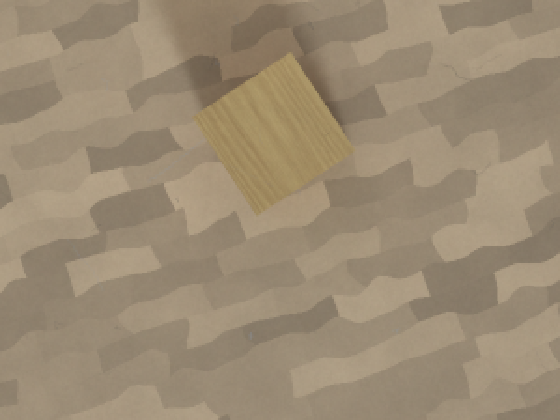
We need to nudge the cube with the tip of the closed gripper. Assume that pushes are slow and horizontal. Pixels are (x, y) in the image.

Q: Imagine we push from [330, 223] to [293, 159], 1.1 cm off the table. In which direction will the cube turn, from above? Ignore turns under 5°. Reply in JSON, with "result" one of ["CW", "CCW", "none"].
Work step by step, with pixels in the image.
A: In the image, it goes mostly up.
The center of mass is at [276, 132].
The push's line passes through the center of mass.
Pushing up, through the center of mass, slides it with almost no turn.
Answer: {"result": "none"}
